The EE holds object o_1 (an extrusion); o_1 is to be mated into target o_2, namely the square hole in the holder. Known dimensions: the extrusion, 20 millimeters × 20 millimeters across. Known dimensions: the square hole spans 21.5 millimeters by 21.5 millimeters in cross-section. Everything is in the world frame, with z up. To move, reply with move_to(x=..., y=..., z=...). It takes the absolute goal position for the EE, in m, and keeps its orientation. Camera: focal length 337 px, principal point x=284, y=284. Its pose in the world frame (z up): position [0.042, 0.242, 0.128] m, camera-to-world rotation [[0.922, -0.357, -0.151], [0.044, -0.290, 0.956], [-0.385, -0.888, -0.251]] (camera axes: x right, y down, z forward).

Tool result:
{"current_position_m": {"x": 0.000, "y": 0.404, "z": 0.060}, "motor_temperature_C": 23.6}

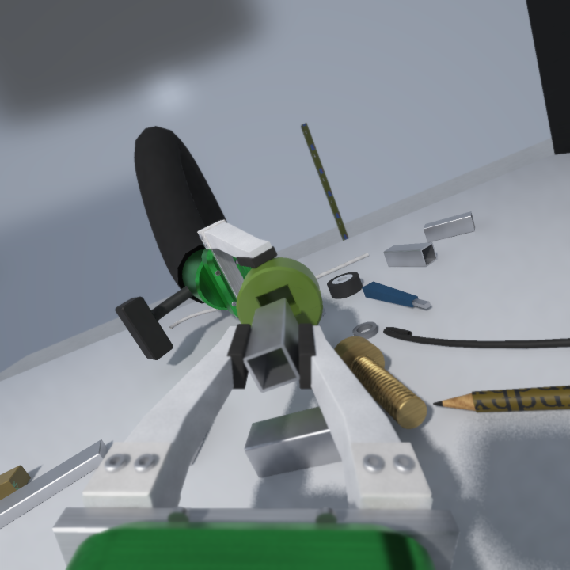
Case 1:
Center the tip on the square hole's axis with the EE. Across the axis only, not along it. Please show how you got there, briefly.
Now at {"x": 0.000, "y": 0.404, "z": 0.060}
Move by {"x": 0.001, "y": 0.000, "z": 0.000}
x: 0.000 + 0.001 = 0.001
y: 0.404 + 0.000 = 0.404
z: 0.060 + 0.000 = 0.060
Answer: move_to(x=0.001, y=0.404, z=0.060)
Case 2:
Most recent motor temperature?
23.6 C
